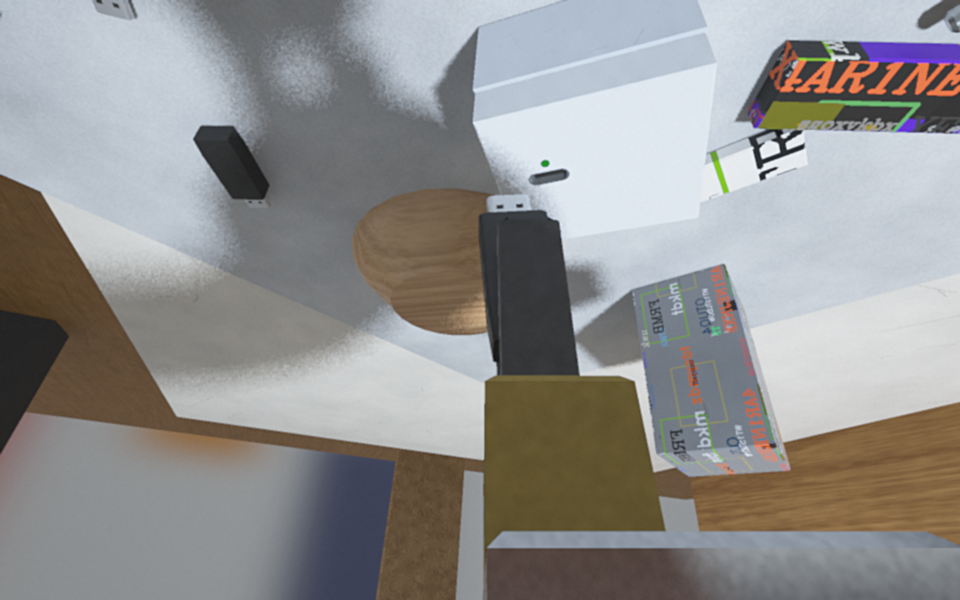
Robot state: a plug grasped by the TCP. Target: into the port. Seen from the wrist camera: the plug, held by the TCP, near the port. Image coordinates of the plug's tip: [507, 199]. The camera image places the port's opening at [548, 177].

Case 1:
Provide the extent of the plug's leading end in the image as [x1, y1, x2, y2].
[486, 193, 529, 204]
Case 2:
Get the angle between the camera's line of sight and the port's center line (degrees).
44°
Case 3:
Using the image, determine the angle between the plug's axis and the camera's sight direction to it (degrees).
42°
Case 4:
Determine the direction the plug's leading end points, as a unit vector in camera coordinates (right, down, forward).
[-0.07, -0.81, 0.58]
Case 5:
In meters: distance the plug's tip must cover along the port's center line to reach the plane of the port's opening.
0.0189 m
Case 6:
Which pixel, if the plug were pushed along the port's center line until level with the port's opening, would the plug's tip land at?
[509, 133]
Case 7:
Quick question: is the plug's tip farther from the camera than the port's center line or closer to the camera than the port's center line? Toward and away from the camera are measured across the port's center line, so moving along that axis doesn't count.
Closer
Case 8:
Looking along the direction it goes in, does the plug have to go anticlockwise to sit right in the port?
Yes
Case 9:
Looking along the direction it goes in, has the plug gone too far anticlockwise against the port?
No
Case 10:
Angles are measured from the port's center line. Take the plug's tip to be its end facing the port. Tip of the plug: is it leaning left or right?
Left.
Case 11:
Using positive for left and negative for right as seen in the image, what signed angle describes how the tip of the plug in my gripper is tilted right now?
7°
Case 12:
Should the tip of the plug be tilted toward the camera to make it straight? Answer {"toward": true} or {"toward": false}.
{"toward": true}
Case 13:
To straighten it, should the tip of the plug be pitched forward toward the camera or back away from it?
The tip should be pitched forward toward the camera.
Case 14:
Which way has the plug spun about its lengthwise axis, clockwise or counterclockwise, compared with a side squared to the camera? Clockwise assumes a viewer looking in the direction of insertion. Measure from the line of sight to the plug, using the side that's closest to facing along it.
Clockwise
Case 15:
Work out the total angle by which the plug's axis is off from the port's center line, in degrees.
8°
